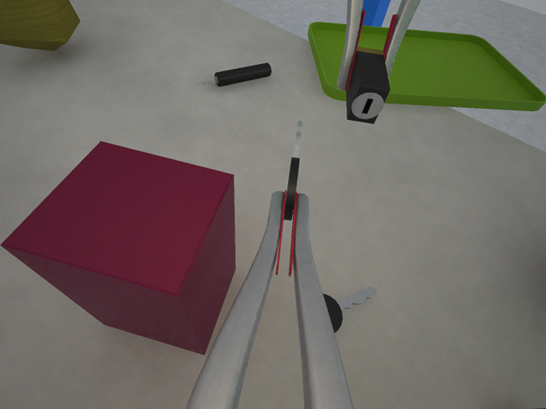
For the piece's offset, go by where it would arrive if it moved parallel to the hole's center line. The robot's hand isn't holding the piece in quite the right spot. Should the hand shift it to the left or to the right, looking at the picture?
It should shift it to the right.

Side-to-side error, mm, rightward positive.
-29 mm

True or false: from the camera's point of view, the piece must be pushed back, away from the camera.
False

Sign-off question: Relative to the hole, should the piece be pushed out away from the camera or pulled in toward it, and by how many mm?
In toward the camera, 5 mm

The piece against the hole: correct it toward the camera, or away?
toward the camera
